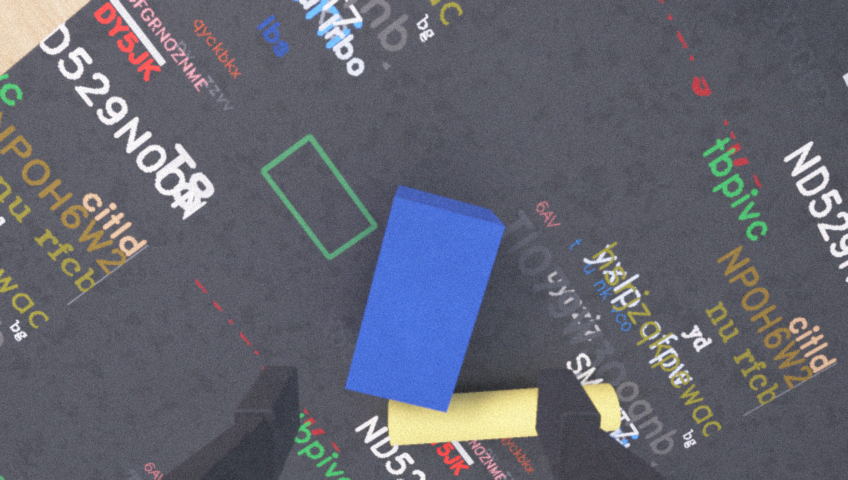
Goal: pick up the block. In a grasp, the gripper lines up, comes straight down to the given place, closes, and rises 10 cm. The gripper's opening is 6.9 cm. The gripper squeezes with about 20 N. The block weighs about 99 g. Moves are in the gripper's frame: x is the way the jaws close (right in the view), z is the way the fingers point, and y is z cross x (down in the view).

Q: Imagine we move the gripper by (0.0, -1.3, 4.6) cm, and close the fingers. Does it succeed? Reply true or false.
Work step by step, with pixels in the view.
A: Open fingertips: (327, 300) and (509, 302)
Their height above the table: 2.9 cm
Way in: clear.
The fingers overlap it by 0.8 cm from their tips.
Width at the pads: 4.5 cm
Once gripped, the pads press on it about 10° from head-on.
Weight: about 99 g
Center of mass: (421, 293), 0.1 cm horizontally from the middle of where it's gripped
The pads can hold that.
Answer: true

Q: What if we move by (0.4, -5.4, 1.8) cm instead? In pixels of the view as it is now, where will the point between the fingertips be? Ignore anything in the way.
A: (433, 205)

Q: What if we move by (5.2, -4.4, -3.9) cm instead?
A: (694, 304)

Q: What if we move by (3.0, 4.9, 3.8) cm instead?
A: (494, 458)

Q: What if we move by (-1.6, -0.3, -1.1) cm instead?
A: (359, 410)
